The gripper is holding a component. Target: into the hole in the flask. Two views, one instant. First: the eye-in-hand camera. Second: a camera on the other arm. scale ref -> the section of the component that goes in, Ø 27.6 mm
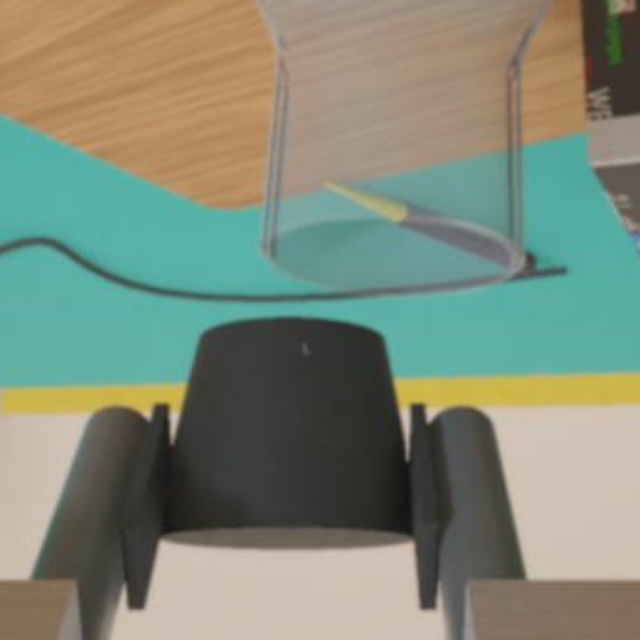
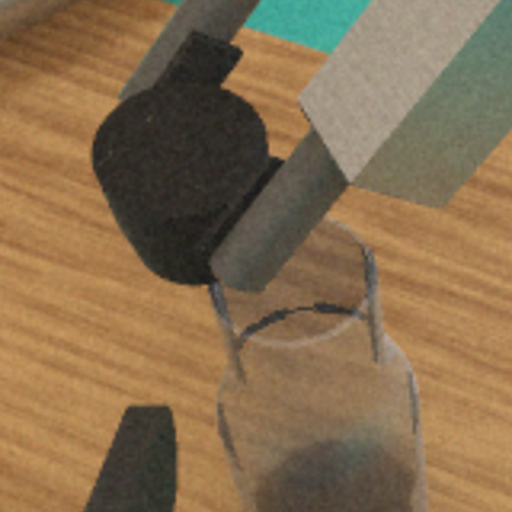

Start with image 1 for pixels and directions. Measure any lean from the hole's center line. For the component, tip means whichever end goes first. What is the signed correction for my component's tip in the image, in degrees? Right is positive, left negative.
3.1°
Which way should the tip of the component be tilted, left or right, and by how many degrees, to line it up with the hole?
Right, 3.1 degrees
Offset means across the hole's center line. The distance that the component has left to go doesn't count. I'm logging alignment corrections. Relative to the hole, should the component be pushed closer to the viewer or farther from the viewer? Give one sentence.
It should be pushed closer to the viewer.
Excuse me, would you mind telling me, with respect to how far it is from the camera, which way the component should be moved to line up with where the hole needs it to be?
Nearer the camera
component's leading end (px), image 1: (292, 341)
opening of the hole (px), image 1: (391, 261)
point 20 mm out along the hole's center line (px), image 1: (384, 438)
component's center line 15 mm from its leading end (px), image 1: (289, 468)
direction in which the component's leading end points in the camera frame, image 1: [0.00, -0.89, 0.46]
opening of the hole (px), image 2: (292, 276)
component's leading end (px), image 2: (199, 233)
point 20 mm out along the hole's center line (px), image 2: (278, 203)
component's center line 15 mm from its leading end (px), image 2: (187, 178)
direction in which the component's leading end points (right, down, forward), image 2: [0.00, 0.48, 0.88]
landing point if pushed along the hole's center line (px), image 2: (206, 258)
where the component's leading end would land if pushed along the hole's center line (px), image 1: (296, 285)
